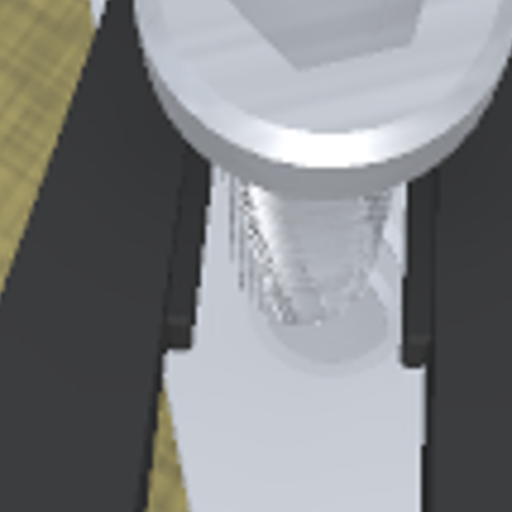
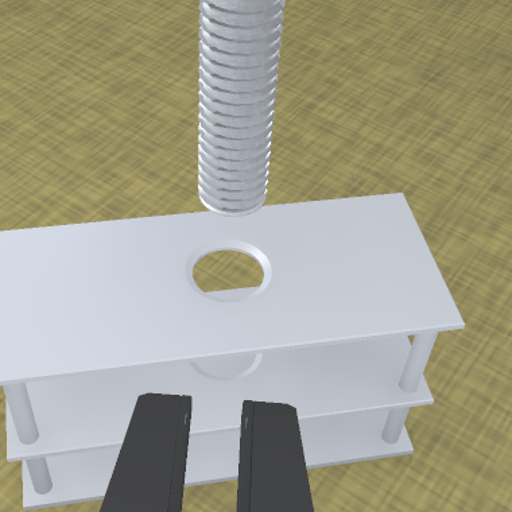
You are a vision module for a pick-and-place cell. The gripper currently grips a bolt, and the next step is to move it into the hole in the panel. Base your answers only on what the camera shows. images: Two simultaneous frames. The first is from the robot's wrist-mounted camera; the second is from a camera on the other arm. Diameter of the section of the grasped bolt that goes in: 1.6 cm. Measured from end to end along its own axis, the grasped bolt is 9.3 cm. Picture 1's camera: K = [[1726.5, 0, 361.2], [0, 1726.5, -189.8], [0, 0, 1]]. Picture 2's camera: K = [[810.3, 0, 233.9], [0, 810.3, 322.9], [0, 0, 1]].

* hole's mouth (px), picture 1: (332, 286)
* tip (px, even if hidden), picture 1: (303, 254)
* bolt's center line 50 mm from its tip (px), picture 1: (314, 139)
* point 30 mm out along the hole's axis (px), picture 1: (341, 235)
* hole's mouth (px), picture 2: (228, 269)
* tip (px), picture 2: (232, 195)
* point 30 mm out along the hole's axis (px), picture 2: (233, 174)
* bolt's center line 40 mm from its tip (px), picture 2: (240, 35)
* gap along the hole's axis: 20.6 mm
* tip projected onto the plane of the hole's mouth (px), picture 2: (229, 258)
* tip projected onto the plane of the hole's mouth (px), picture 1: (300, 287)
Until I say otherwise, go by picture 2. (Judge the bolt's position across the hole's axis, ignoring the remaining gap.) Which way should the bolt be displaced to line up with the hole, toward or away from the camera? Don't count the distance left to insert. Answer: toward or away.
toward
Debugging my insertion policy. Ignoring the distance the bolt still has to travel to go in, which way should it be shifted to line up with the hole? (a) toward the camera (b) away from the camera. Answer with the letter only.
a
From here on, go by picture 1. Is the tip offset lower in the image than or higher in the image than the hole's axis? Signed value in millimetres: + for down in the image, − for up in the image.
0.1
